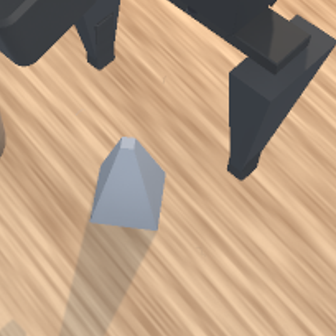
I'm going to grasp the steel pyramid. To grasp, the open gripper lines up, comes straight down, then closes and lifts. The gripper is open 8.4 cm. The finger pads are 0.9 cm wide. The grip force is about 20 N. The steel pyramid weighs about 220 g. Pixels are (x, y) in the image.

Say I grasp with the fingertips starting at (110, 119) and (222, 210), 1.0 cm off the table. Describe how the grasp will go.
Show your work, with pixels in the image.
Way in: clear.
The fingers overlap it by 0.2 cm from their tips.
They only catch its edge, so the first finger pushes it aside.
Answer: A finger catches its edge, and pushes it aside.
